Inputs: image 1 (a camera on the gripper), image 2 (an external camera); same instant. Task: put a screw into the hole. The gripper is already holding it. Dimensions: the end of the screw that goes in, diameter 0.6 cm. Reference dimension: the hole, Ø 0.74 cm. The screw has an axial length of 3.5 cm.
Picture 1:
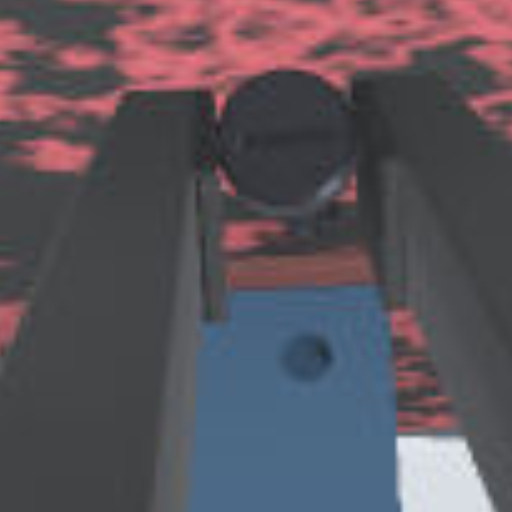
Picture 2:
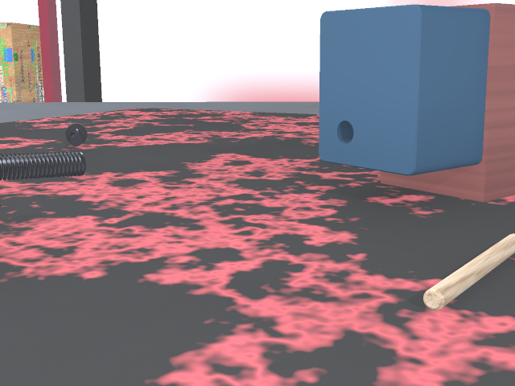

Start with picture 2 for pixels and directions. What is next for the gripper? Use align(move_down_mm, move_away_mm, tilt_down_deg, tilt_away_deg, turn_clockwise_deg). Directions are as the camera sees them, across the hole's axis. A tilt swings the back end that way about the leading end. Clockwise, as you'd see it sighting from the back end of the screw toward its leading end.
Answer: align(-1.1, -1.7, 3, 3, 0)
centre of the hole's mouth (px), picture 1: (305, 357)
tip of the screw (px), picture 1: (309, 209)
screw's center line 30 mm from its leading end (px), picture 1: (289, 147)
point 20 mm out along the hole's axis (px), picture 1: (303, 335)
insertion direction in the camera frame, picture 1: [0.01, 0.37, 0.93]
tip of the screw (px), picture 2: (81, 163)
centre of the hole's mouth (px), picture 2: (345, 132)
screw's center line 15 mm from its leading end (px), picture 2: (20, 166)
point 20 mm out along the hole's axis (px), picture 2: (297, 137)
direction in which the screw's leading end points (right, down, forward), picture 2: [0.76, -0.07, 0.65]
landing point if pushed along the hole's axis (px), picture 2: (341, 136)
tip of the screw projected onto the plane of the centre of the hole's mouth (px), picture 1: (315, 347)
